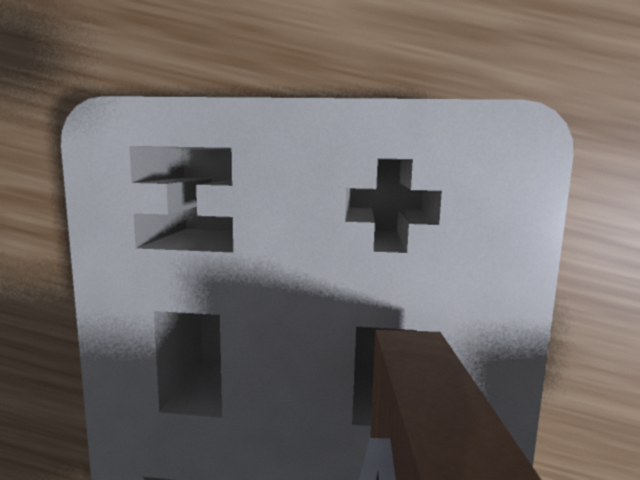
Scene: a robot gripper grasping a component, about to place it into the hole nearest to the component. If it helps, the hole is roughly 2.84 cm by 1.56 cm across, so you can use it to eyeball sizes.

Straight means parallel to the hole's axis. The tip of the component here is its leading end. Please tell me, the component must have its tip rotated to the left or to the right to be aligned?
To the right.
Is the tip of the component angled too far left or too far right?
Too far left
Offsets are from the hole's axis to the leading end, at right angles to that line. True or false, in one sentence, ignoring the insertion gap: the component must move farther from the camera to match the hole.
True, it must move farther from the camera.
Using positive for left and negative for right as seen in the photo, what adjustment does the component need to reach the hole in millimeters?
+4.8 mm
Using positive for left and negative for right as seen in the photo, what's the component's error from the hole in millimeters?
-4.8 mm
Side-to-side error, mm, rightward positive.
4.8 mm
